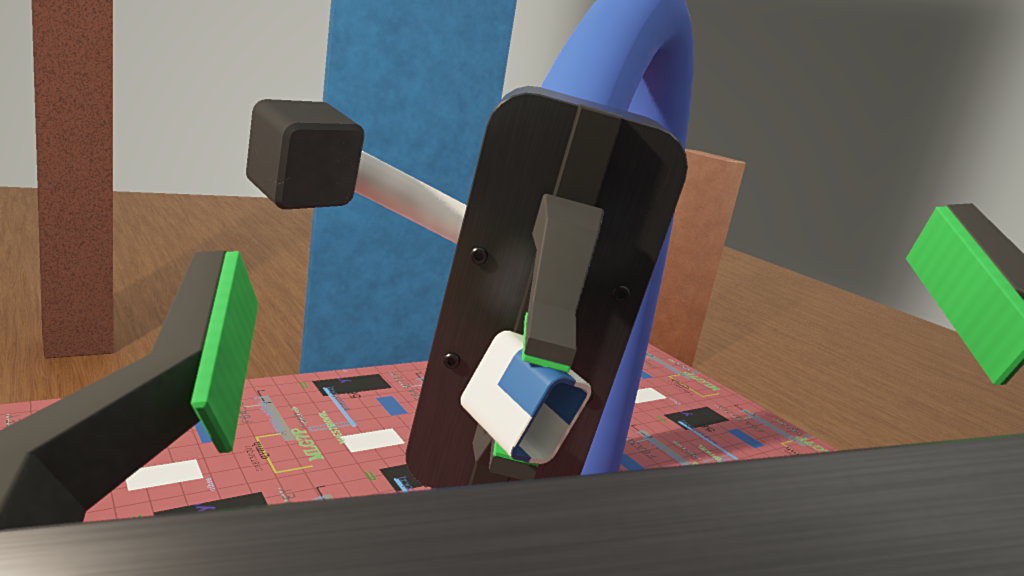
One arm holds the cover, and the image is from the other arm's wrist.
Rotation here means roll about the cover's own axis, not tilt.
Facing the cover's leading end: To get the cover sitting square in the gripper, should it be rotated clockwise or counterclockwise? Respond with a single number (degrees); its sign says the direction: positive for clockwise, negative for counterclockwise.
-18

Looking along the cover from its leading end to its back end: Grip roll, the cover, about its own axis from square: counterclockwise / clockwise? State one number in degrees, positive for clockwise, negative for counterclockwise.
18
